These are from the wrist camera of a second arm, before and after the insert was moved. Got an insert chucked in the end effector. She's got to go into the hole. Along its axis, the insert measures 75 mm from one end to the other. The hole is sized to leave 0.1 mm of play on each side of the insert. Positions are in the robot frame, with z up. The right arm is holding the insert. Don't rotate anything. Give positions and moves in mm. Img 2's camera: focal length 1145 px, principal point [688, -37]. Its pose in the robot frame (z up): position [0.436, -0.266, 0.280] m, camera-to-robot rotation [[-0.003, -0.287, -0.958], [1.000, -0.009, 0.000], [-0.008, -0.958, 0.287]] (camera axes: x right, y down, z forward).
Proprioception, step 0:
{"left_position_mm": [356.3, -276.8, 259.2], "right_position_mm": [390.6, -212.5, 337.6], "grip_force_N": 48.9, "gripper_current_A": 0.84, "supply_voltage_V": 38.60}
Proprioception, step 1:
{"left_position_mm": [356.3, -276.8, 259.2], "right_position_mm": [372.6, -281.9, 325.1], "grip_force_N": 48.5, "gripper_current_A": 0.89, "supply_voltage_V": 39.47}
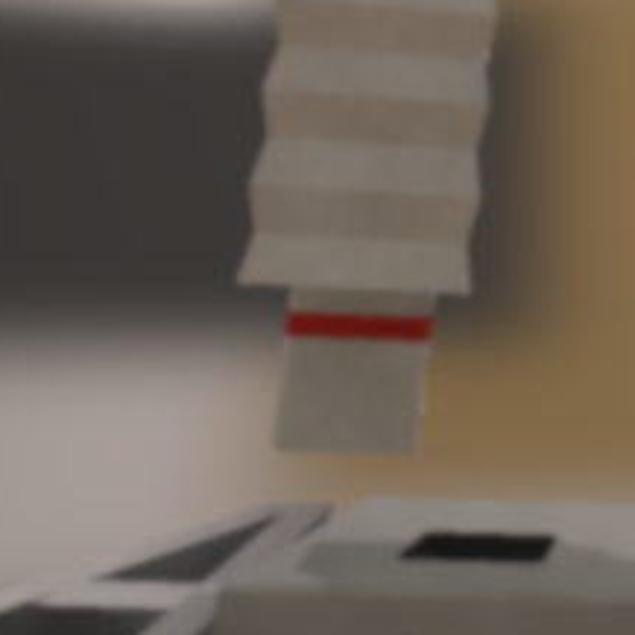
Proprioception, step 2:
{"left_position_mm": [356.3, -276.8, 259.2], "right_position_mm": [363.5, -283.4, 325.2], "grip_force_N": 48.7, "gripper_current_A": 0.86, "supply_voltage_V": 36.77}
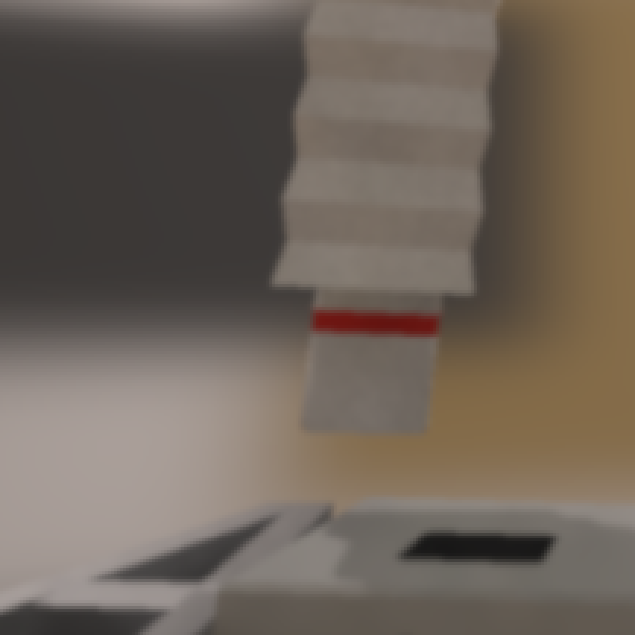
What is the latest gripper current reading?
0.86 A
